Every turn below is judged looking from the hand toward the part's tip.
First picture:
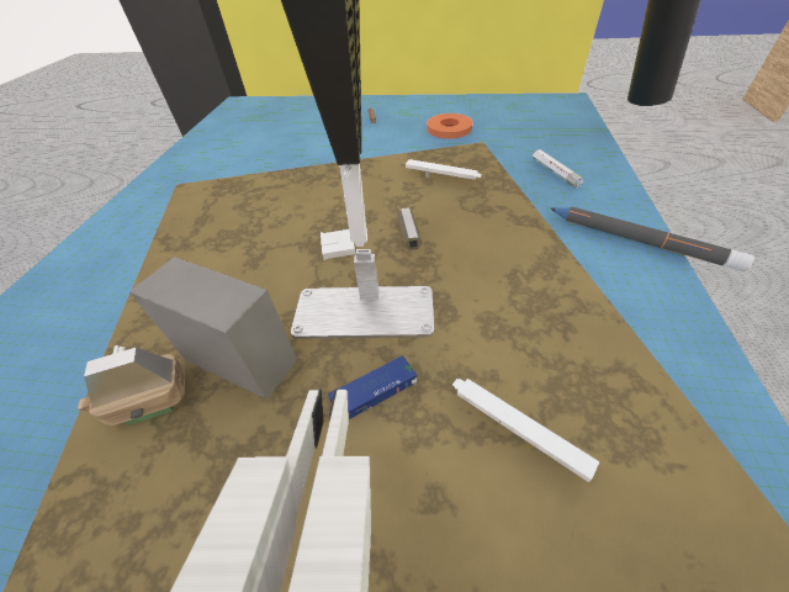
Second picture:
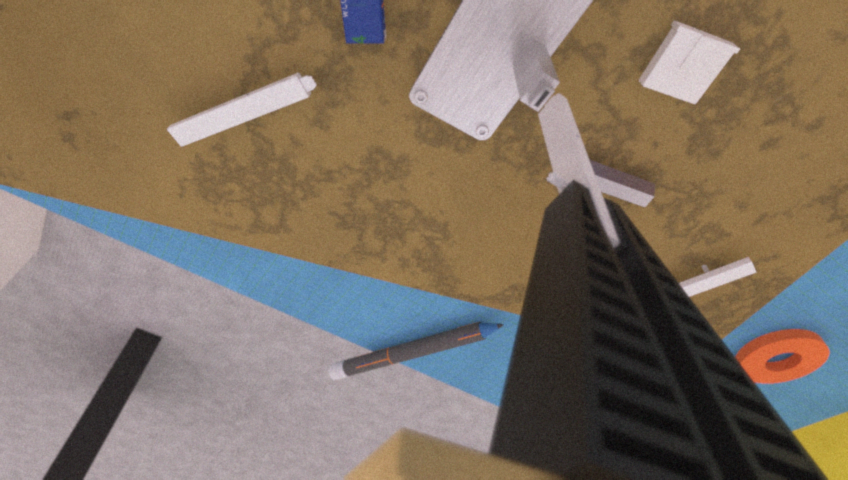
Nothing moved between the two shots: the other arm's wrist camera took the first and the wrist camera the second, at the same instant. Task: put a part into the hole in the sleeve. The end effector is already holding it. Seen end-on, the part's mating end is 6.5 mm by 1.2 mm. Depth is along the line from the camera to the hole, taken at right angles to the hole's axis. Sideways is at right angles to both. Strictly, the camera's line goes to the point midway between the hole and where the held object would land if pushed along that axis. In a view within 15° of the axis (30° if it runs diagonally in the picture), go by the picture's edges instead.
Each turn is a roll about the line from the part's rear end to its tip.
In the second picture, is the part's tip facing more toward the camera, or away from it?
Away

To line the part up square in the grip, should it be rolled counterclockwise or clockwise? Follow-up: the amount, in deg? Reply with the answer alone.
Counterclockwise, 4°
